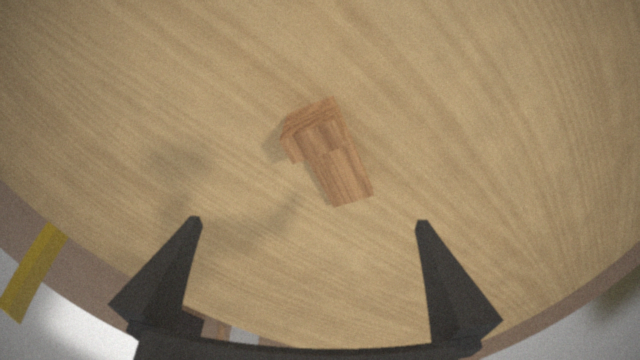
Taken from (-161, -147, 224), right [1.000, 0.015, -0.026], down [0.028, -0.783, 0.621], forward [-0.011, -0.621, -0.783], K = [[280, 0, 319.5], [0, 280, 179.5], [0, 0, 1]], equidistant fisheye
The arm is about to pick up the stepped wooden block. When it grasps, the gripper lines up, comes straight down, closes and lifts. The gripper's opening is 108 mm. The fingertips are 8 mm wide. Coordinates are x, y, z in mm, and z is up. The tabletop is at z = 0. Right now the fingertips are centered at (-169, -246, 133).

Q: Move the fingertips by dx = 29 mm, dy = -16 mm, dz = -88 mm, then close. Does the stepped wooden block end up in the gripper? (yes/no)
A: no
